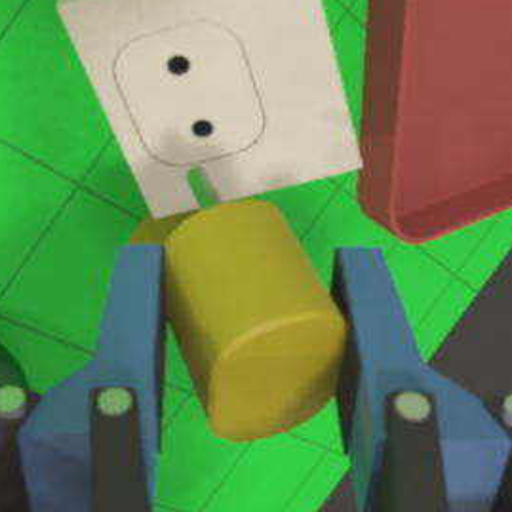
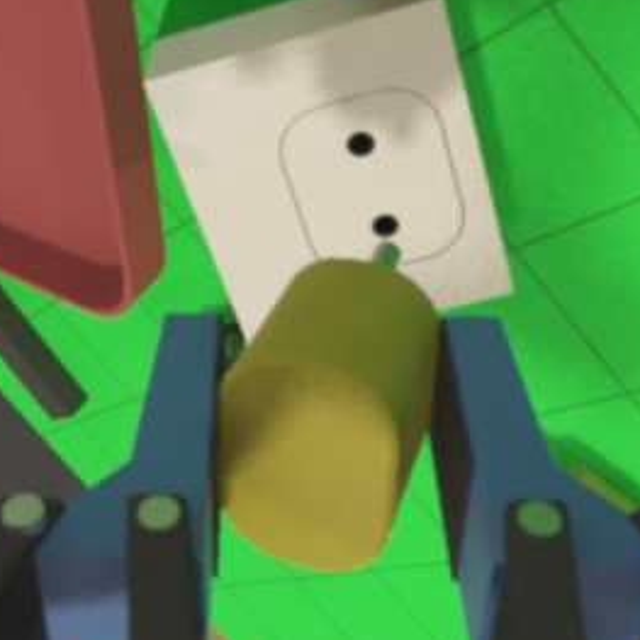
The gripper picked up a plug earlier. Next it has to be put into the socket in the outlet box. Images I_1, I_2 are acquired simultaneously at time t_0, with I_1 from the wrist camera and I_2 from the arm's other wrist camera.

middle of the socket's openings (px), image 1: [190, 97]
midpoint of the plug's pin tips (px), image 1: [194, 207]
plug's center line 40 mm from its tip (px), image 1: [269, 364]
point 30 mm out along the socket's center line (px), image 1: [191, 175]
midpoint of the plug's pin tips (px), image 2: [384, 302]
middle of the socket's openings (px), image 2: [373, 186]
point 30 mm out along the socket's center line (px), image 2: [383, 273]
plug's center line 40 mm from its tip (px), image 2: [310, 452]
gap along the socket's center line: 40 mm
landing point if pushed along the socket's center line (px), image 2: [370, 183]
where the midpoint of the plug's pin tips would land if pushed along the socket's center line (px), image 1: [193, 100]
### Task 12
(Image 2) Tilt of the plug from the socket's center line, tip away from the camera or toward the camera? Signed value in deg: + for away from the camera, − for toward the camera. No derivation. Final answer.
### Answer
7
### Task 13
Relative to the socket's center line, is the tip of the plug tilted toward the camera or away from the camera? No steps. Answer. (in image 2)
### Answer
away
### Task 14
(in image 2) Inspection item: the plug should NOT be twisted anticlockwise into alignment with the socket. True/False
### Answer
False
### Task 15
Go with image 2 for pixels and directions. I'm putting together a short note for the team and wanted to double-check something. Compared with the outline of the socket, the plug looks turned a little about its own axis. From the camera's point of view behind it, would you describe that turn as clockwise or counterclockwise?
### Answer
Clockwise
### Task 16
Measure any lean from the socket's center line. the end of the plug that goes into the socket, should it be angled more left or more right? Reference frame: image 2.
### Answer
left
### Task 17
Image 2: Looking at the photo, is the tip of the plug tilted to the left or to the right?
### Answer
To the right.
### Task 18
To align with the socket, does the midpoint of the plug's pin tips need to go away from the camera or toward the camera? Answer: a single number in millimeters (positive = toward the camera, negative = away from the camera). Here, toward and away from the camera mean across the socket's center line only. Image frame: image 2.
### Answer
-1
